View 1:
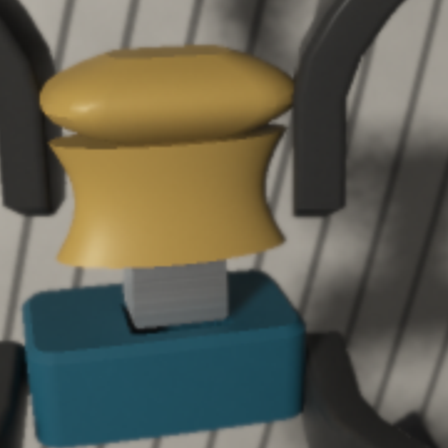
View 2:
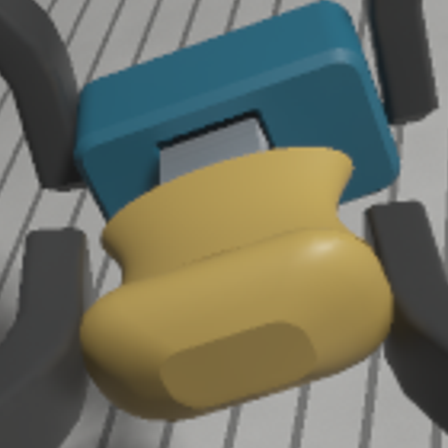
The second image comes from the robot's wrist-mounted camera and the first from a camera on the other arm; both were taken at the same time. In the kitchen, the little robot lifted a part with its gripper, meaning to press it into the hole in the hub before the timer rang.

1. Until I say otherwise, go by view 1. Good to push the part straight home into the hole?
Yes. It's lined up and straight, so guide it straight in.

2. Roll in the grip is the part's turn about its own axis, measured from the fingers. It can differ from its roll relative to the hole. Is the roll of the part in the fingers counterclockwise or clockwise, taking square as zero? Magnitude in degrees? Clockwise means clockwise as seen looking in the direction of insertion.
counterclockwise, 18°
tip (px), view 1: (174, 311)
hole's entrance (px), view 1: (175, 313)
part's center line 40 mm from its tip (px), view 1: (168, 56)
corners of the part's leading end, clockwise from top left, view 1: (126, 303), (209, 295), (224, 319), (136, 328)
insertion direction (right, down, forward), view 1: [0.04, 0.95, 0.32]
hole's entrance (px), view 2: (219, 159)
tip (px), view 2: (220, 160)
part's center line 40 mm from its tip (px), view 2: (238, 361)
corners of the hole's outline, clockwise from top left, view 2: (156, 146), (256, 111), (281, 171), (183, 204)
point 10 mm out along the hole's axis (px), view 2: (223, 200)
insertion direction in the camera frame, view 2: [-0.06, -0.49, 0.87]
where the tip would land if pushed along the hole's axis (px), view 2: (220, 158)
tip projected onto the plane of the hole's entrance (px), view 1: (174, 313)
